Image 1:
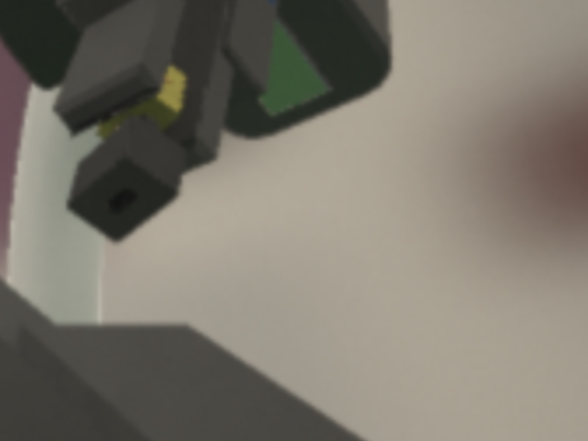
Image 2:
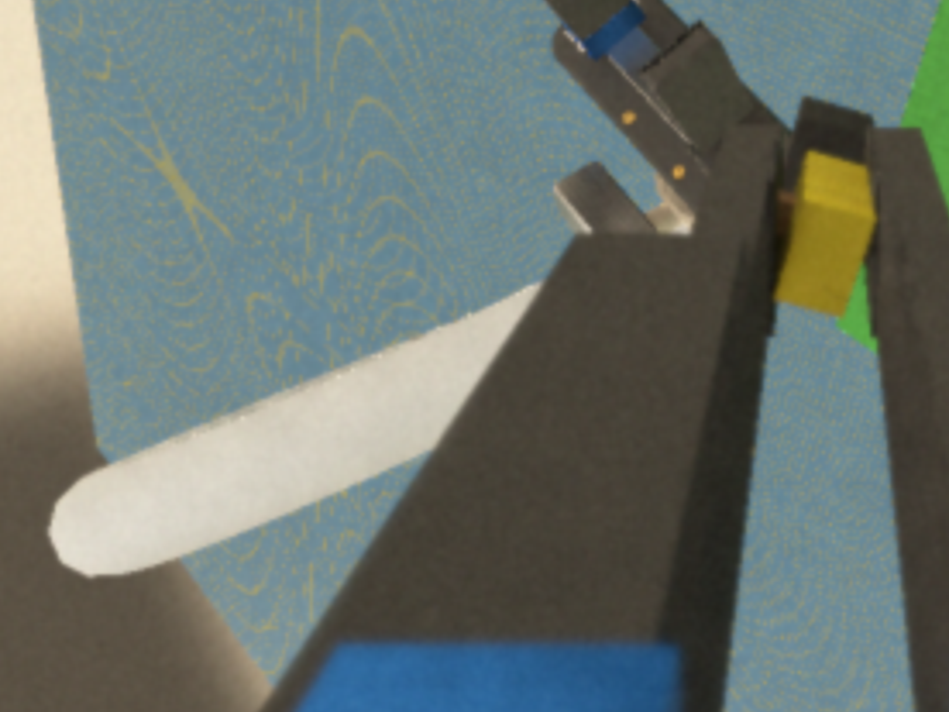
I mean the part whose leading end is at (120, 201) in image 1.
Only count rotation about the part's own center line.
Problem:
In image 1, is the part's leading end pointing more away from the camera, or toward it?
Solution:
Toward

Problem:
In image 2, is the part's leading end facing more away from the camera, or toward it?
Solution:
Away

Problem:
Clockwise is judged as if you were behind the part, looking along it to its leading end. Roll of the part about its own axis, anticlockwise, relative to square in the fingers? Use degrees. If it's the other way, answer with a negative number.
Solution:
-15.9

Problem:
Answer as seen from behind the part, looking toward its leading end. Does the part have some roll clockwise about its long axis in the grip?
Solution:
Yes

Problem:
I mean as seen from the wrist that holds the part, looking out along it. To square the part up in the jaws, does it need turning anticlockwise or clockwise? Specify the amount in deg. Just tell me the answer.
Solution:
Anticlockwise, 15.9 degrees
